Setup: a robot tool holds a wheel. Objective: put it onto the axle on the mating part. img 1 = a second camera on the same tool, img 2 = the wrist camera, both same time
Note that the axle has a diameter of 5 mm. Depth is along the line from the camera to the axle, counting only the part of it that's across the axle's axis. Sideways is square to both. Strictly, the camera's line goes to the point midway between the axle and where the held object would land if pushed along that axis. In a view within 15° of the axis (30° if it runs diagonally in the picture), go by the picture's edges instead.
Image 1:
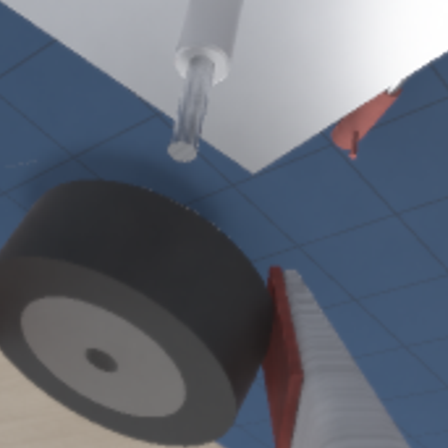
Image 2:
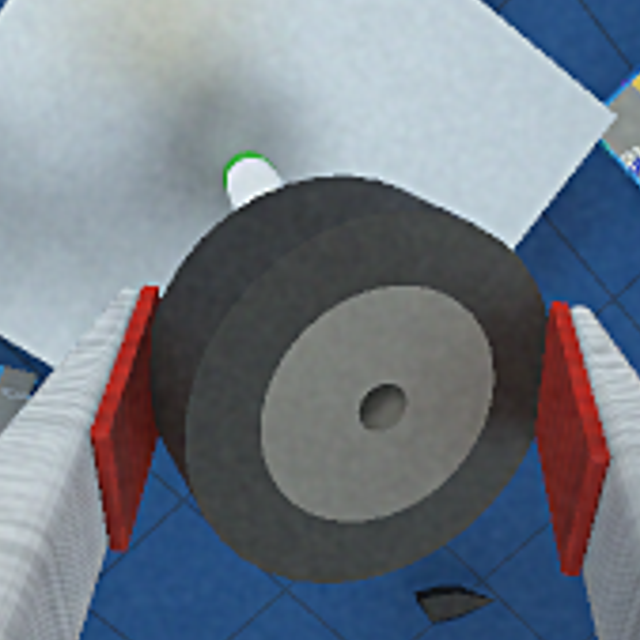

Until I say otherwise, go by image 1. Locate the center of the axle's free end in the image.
[182, 152]
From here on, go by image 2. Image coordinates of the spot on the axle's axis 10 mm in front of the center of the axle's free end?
[296, 266]
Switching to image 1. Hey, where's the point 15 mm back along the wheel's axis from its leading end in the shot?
[104, 355]
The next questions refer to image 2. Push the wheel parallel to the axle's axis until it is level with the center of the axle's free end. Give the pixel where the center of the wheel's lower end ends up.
[287, 280]
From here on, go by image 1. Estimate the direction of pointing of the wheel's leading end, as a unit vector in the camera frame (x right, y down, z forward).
[0.44, -0.75, 0.49]
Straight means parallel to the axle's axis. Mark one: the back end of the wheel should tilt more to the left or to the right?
right
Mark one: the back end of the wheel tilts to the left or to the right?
left
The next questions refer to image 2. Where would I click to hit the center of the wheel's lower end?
[320, 348]
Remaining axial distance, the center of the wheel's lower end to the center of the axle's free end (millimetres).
30 mm
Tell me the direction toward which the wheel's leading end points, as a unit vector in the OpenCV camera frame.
[-0.39, -0.32, 0.86]
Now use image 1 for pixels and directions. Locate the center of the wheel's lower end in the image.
[149, 281]
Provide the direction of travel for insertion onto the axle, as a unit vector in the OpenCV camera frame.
[0.20, -0.86, 0.47]
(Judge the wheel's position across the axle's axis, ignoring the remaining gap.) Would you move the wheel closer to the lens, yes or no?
No
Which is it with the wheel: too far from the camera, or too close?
Too close to the camera, 5 mm.
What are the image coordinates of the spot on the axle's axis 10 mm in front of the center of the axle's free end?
[172, 197]
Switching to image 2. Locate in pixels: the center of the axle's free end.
[287, 249]
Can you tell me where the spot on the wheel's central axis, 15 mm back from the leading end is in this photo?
[378, 403]
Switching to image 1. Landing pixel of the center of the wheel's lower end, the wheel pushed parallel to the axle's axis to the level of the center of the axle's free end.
[183, 133]
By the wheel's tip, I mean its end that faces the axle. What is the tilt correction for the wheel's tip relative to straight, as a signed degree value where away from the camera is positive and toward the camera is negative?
-3°
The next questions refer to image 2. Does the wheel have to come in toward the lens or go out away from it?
in
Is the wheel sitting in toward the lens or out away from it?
out
